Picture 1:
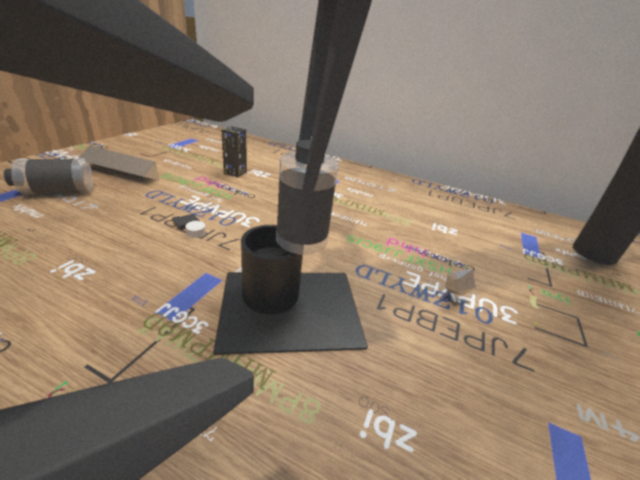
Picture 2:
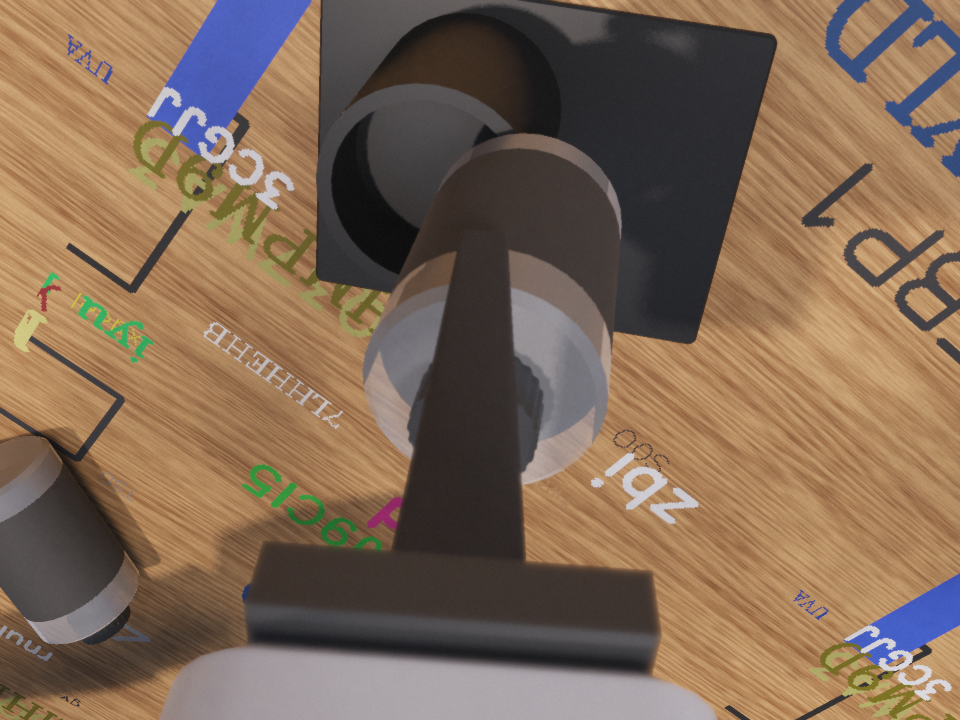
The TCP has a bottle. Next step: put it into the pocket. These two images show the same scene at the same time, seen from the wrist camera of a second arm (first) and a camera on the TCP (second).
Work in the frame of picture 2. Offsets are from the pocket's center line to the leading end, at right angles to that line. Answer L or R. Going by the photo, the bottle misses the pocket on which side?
R
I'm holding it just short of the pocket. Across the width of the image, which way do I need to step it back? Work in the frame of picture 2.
To the left.
